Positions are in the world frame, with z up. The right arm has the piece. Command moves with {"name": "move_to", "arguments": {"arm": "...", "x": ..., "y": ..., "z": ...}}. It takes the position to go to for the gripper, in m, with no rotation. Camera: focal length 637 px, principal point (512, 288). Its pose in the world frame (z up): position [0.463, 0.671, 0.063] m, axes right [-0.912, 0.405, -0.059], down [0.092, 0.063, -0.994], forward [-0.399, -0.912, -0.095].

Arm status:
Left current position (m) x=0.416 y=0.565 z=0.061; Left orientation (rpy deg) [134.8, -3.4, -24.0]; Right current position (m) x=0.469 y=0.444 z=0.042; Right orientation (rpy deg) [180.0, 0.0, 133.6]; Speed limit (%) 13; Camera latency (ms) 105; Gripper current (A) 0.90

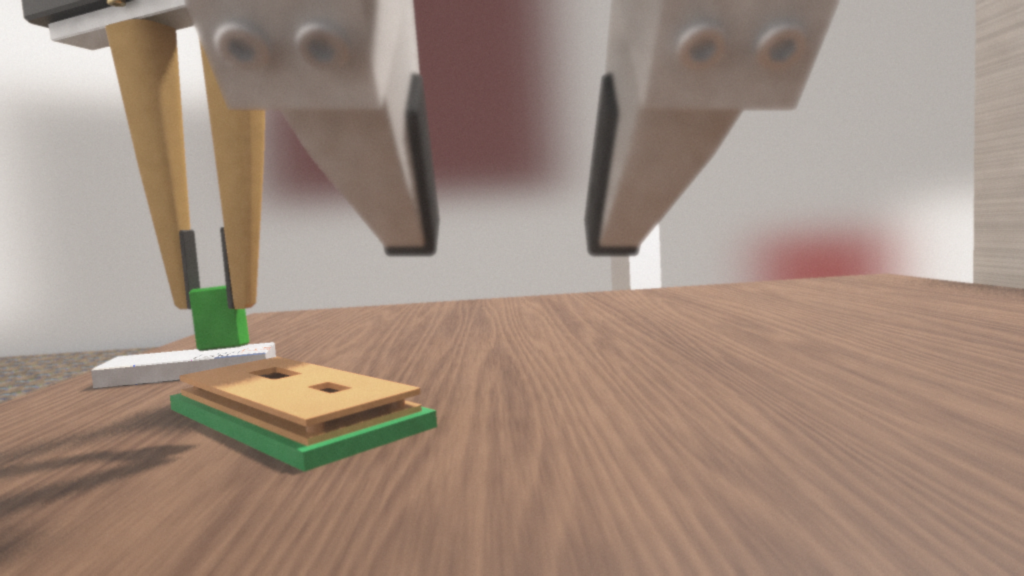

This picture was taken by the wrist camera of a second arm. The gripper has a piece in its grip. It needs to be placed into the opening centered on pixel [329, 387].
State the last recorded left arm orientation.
[134.8, -3.4, -24.0]
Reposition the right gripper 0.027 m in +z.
{"name": "move_to", "arguments": {"arm": "right", "x": 0.469, "y": 0.444, "z": 0.069}}
